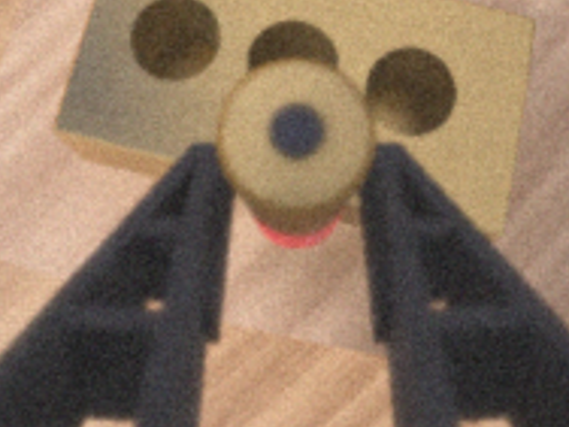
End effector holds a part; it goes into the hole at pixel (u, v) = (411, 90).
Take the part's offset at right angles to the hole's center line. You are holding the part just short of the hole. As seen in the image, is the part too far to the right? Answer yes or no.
No
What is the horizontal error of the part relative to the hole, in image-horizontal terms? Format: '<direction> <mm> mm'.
left 14.4 mm
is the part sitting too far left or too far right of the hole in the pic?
too far left
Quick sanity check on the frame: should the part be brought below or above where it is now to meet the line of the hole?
Above
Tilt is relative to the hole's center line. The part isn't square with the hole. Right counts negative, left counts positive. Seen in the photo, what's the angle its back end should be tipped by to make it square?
-2°
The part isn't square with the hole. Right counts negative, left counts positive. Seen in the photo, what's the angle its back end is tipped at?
2°
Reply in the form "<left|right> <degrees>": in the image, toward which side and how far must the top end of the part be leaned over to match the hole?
right 2
